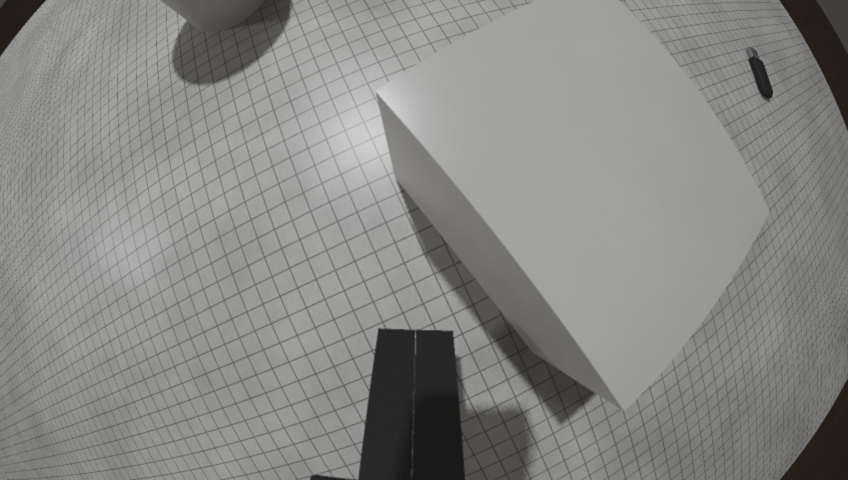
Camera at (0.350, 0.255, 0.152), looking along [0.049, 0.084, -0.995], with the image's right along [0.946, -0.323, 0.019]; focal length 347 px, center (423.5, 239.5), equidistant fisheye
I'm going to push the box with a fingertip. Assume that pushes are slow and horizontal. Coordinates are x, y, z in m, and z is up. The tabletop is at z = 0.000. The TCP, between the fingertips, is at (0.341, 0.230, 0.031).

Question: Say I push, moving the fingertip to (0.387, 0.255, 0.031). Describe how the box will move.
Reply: It slides along with almost no turn.

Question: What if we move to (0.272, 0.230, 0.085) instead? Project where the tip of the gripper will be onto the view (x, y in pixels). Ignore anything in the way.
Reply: (166, 451)

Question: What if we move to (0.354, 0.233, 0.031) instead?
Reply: (447, 326)
